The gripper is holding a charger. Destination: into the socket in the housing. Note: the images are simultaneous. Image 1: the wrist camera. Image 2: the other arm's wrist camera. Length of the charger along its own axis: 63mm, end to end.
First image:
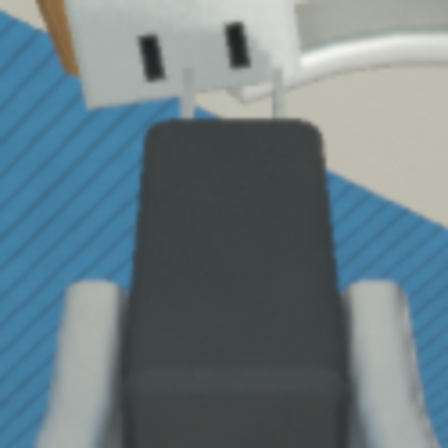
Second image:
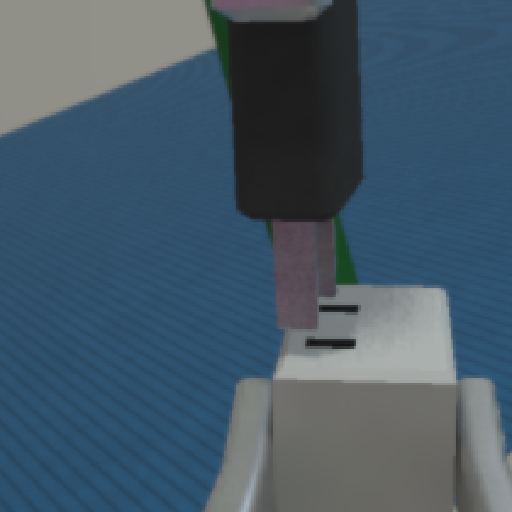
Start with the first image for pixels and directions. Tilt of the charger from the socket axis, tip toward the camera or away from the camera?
toward

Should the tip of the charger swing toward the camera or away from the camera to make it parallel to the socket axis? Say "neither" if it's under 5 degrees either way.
neither

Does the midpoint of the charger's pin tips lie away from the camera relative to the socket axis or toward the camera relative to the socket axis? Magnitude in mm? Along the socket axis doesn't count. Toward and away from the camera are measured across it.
away, 3 mm

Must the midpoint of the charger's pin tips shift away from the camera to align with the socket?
no

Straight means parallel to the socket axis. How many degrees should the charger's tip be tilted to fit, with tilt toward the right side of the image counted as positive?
-1.7°

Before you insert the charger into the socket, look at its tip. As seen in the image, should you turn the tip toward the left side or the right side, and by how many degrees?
The left side, 1.7 degrees

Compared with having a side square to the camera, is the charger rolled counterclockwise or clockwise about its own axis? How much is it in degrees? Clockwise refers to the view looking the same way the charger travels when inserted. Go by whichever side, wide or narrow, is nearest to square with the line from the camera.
0.0 degrees

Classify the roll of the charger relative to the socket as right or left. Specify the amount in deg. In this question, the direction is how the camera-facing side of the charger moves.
right, 8.1 degrees

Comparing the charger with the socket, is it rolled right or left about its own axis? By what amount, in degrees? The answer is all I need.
right, 8.1 degrees

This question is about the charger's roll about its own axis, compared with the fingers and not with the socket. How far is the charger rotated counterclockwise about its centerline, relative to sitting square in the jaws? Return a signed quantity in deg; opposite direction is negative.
0.0

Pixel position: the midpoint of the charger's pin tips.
(233, 84)

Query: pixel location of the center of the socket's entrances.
(194, 51)

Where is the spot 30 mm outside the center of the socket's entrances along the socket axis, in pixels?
(195, 174)

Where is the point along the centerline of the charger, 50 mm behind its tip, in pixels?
(234, 346)

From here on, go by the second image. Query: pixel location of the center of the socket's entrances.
(333, 325)

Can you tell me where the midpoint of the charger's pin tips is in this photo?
(308, 312)

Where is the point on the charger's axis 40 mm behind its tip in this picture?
(297, 61)

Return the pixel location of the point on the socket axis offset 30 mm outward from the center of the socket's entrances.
(334, 146)

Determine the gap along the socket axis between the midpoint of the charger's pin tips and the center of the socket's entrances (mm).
4 mm

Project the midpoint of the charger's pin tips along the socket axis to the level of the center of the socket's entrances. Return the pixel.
(308, 338)

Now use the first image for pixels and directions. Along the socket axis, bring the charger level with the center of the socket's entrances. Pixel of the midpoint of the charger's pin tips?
(232, 68)

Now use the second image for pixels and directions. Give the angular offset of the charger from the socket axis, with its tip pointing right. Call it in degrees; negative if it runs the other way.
+2.4

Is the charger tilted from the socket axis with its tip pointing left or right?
right
